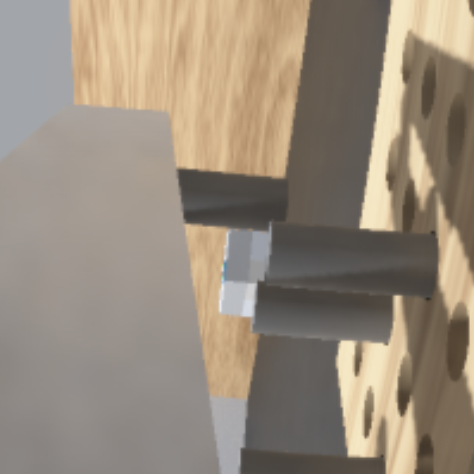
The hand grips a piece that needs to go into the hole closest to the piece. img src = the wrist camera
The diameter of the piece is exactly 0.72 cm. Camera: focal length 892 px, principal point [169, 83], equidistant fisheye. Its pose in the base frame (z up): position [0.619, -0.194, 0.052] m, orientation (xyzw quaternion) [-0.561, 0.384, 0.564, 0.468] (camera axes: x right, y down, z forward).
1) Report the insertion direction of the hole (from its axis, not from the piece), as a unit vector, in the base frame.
[0.00, 0.00, -1.00]
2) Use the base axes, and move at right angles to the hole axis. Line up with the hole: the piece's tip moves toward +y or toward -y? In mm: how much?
-y, 1.9 mm
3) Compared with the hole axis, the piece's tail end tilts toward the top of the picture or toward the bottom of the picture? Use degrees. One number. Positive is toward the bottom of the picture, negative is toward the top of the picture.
0
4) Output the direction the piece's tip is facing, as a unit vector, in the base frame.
[-0.03, 0.06, -1.00]
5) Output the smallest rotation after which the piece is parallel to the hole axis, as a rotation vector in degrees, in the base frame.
[-4, -2, 0]
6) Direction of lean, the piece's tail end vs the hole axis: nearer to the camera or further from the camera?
Nearer
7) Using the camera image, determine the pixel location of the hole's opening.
[408, 208]
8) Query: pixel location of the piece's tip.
[284, 205]
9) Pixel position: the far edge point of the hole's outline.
[402, 208]
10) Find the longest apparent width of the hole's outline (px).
61 px
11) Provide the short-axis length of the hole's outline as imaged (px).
12 px
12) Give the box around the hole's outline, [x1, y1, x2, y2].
[402, 178, 415, 239]
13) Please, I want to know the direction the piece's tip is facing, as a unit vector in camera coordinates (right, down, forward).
[0.99, 0.10, -0.01]
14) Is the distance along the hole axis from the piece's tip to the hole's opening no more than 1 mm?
No
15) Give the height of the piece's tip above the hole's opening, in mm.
16.0 mm
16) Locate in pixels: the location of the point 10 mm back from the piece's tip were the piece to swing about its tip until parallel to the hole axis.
[207, 198]
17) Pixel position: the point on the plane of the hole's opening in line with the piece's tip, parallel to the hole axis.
[404, 215]
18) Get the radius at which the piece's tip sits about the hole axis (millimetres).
2.7 mm
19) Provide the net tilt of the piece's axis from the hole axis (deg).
4 degrees
